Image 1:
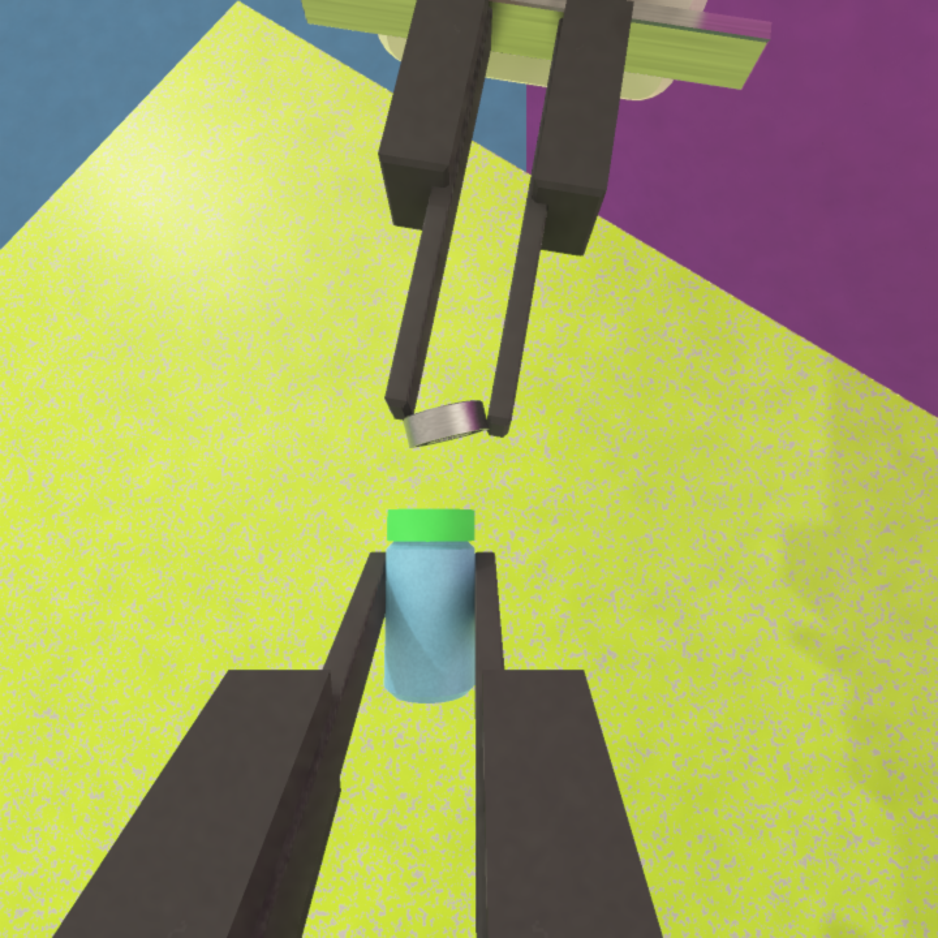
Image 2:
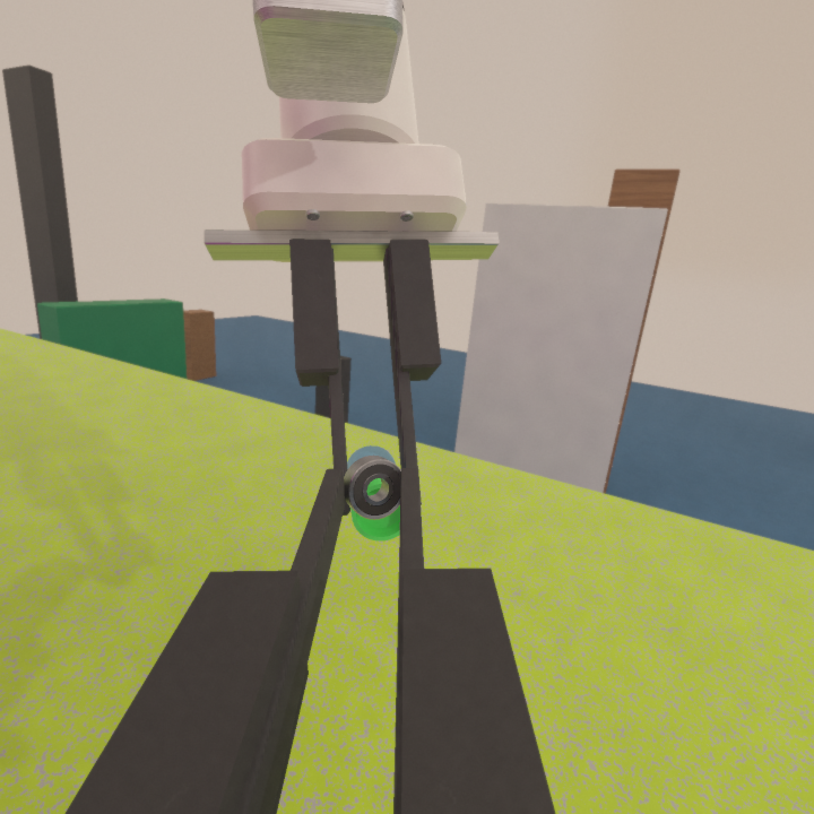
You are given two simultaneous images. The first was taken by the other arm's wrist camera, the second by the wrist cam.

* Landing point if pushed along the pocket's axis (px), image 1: (449, 507)

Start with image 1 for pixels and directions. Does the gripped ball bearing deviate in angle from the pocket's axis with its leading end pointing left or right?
Right

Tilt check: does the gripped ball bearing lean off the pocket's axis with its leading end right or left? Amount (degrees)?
Right, 14.2 deg
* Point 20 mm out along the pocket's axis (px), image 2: (392, 544)
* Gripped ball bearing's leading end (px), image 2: (370, 484)
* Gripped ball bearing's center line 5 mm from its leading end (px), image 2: (376, 488)
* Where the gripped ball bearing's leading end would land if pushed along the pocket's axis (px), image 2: (366, 466)

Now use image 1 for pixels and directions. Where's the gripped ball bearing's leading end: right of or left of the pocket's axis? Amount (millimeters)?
Right, 4 mm

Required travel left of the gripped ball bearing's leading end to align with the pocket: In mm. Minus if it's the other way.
4

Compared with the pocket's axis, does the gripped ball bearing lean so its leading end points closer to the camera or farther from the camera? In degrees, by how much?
Farther, 6.2 deg

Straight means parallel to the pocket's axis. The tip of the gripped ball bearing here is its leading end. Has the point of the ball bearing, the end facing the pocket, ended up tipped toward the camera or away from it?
Away from it
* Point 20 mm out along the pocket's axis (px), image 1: (432, 425)
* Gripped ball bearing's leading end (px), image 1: (449, 438)

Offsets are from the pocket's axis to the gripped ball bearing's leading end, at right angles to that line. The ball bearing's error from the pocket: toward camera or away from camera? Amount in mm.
Toward camera, 17 mm.

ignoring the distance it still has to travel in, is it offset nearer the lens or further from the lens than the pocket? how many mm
nearer the lens, 17 mm
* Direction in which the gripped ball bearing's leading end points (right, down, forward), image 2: [-0.41, -0.08, 0.91]
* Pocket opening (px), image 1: (431, 510)
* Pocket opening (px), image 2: (383, 512)
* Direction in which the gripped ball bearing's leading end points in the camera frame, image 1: [0.24, 0.97, 0.00]
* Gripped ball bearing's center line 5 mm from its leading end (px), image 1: (443, 414)
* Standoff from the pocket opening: 14 mm
